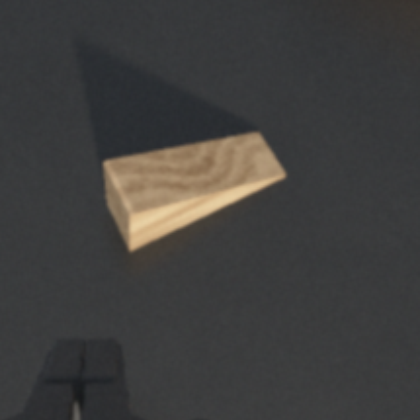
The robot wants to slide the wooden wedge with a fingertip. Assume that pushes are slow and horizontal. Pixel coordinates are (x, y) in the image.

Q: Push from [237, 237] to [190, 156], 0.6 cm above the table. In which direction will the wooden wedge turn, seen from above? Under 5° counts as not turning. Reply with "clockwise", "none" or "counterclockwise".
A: counterclockwise

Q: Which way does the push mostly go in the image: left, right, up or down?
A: up
